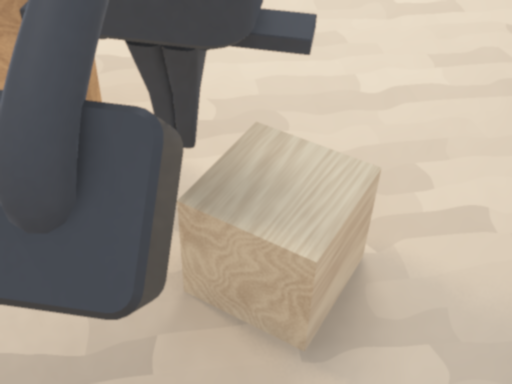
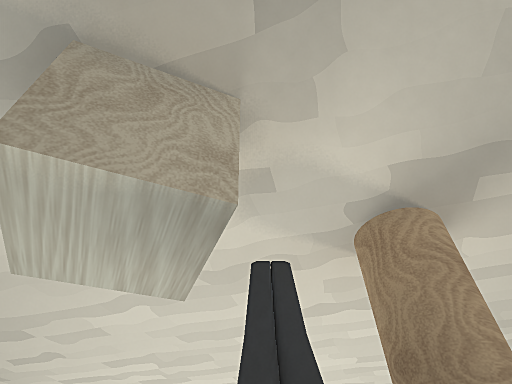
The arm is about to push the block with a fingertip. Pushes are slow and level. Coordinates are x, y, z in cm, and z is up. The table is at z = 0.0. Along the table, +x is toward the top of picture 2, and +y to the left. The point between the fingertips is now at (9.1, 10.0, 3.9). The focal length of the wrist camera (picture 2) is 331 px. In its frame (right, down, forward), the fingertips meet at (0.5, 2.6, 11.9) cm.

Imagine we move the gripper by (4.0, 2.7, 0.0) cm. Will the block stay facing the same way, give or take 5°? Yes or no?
No
